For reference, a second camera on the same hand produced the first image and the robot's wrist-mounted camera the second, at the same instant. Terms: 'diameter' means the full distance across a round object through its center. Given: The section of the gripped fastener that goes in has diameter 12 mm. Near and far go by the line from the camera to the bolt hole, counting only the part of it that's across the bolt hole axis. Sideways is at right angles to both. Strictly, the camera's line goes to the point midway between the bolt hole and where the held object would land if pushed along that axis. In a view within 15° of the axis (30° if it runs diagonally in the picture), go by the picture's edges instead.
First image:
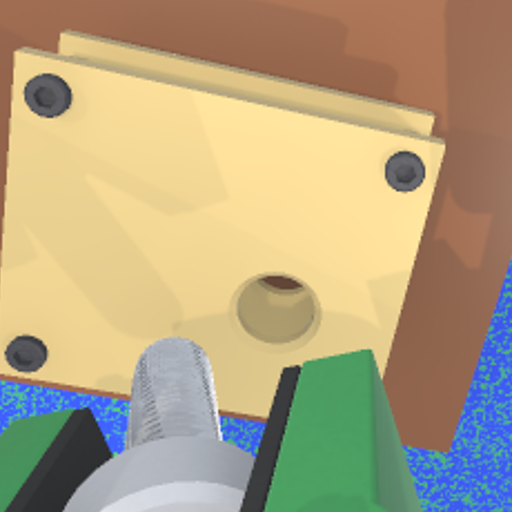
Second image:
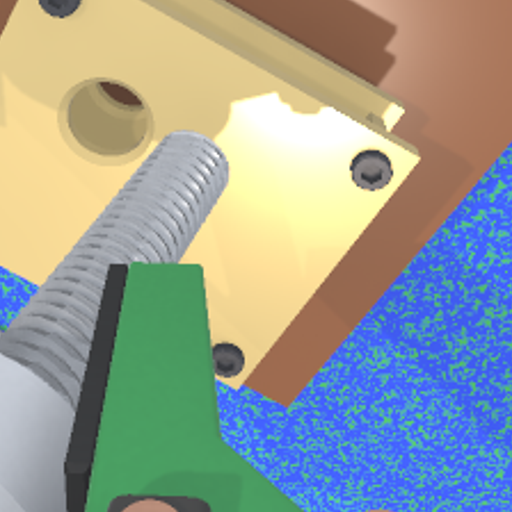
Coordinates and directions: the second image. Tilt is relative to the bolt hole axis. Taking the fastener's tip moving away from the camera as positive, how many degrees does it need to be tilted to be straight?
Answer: 13°

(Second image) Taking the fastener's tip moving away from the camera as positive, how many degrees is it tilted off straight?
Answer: -13°

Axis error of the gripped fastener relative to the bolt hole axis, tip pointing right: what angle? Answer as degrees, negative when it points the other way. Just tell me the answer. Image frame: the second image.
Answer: 13

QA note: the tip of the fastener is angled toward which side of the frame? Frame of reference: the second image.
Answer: Right
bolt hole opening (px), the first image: [275, 313]
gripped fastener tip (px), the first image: [173, 371]
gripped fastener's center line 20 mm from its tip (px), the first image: [173, 425]
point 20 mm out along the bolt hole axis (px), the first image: [261, 380]
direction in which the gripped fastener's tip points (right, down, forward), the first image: [-0.29, -0.15, 0.95]
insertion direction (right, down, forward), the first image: [-0.05, -0.35, 0.93]
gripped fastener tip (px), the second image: [194, 162]
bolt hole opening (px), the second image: [105, 123]
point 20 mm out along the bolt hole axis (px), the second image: [72, 184]
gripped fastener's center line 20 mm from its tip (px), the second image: [131, 248]
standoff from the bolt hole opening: 10.9 mm
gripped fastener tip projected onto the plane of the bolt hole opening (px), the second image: [202, 130]
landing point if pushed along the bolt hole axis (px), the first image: [187, 335]

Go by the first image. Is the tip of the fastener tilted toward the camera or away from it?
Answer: away

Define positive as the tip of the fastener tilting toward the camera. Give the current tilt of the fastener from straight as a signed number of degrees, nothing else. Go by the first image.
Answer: -16
